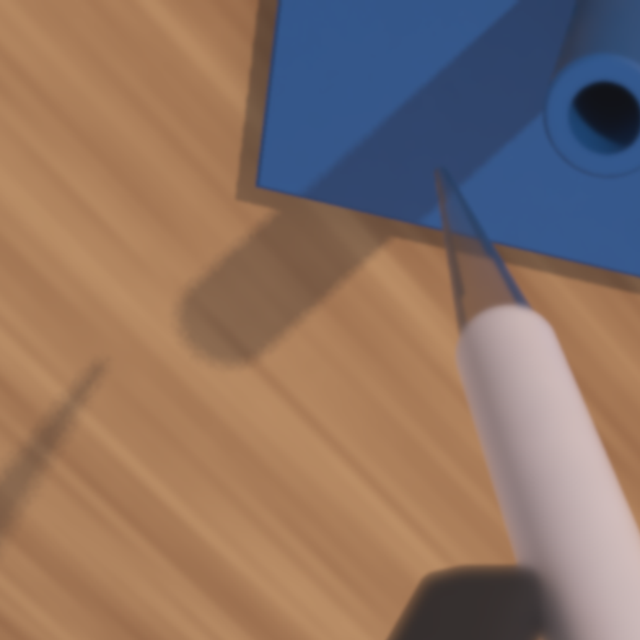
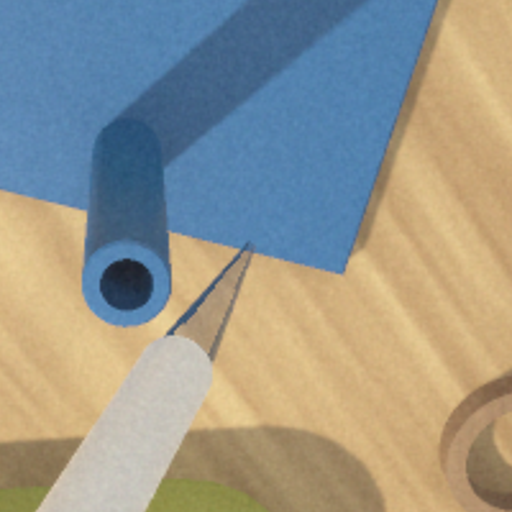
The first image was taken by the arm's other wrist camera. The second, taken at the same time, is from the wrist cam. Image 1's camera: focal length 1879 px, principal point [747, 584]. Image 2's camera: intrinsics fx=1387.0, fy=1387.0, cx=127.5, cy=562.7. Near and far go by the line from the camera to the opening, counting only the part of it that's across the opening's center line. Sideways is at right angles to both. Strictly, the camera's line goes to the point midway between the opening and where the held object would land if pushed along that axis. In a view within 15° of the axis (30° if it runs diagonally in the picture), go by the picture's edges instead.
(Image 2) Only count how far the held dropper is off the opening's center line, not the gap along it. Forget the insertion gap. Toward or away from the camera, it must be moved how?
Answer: Away from the camera

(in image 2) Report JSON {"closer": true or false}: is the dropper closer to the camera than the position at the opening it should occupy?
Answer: {"closer": true}

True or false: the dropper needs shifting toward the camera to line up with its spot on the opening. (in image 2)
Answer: False

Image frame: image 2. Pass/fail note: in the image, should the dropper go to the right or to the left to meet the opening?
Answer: To the left

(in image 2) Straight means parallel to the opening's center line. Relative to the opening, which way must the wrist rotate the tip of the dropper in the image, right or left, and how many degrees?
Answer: Left, 14 degrees

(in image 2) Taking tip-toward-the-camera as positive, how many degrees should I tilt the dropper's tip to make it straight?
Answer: 2 degrees

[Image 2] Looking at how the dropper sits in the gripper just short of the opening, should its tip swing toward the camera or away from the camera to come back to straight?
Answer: Its tip should swing 2° toward the camera.

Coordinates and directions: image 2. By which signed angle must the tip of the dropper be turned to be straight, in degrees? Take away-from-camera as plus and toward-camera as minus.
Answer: -2°
